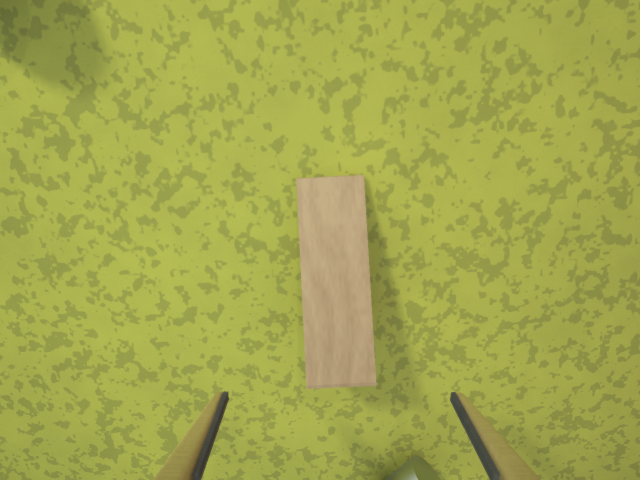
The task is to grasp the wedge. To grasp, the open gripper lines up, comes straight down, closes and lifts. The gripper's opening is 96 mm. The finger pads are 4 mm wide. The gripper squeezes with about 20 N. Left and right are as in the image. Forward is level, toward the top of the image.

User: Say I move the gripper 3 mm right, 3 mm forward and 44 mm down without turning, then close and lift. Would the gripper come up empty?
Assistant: No
